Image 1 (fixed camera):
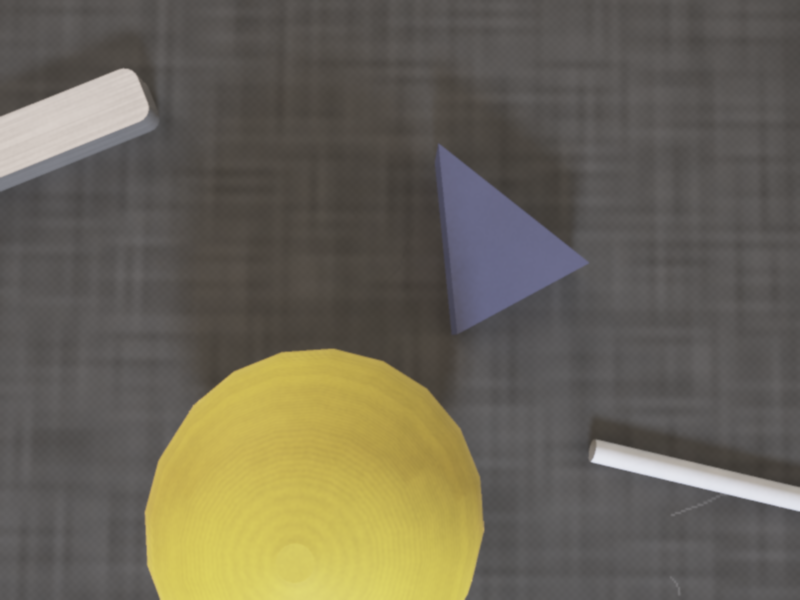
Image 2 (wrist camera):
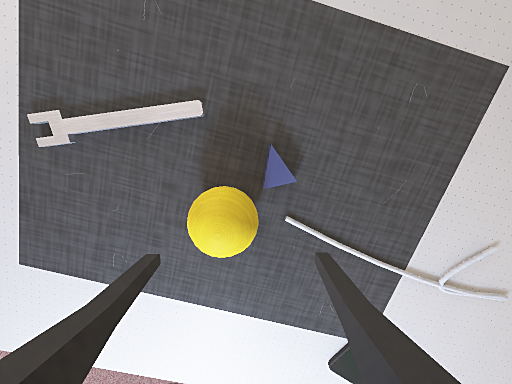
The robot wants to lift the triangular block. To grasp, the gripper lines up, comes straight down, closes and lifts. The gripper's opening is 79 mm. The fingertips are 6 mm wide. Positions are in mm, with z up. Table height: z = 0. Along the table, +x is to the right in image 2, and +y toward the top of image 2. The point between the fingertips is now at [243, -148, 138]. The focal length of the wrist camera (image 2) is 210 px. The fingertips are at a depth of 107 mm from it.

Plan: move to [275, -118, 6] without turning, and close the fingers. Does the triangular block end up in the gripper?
Yes

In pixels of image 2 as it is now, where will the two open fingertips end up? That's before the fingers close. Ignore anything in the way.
[240, 166] and [313, 166]

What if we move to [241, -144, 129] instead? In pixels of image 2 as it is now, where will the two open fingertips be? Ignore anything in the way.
[163, 242] and [307, 241]

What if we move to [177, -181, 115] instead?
[82, 283] and [202, 283]

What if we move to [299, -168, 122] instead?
[268, 272] and [399, 271]

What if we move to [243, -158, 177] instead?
[114, 345] and [343, 344]

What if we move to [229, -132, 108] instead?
[155, 210] and [281, 209]

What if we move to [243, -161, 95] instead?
[188, 241] and [297, 240]

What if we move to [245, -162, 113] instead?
[183, 255] and [306, 254]
